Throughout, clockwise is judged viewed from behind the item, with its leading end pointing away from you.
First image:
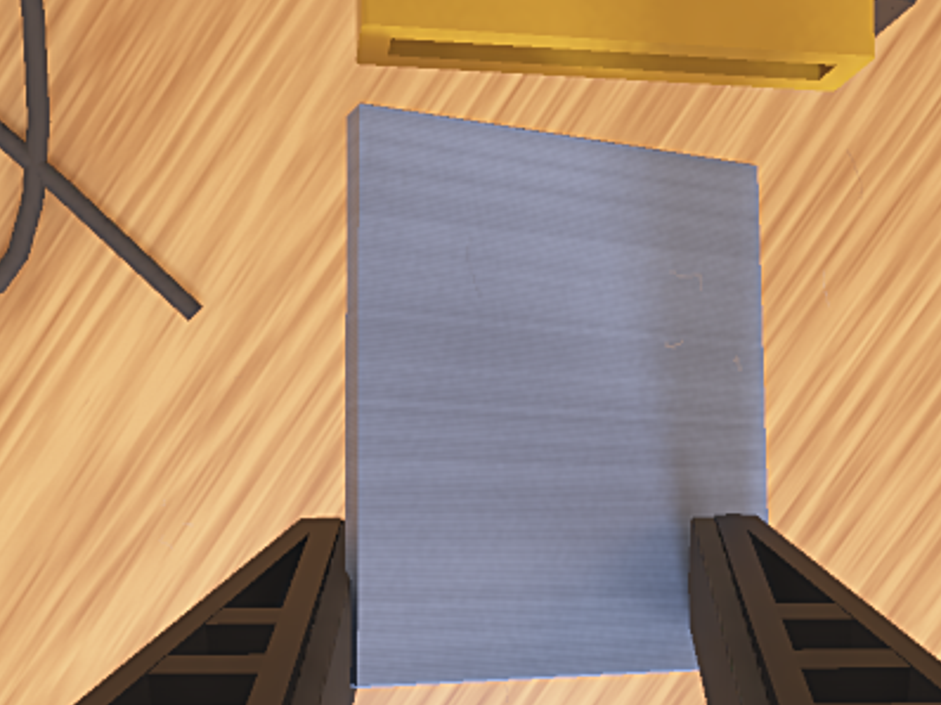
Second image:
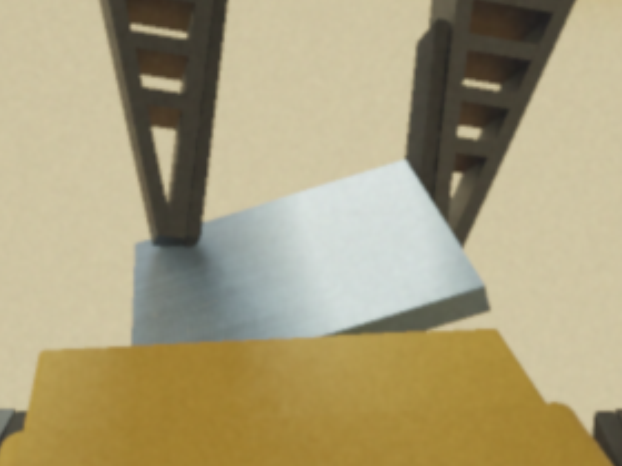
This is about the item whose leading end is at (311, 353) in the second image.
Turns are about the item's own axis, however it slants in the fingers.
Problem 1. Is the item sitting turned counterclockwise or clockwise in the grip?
Clockwise
